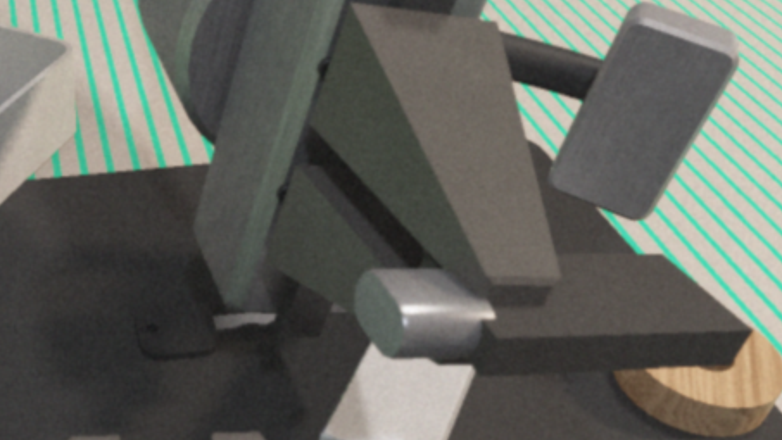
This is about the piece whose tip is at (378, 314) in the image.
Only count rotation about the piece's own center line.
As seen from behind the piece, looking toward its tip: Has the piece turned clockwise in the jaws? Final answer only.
yes
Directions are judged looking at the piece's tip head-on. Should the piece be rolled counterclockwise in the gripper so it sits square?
no
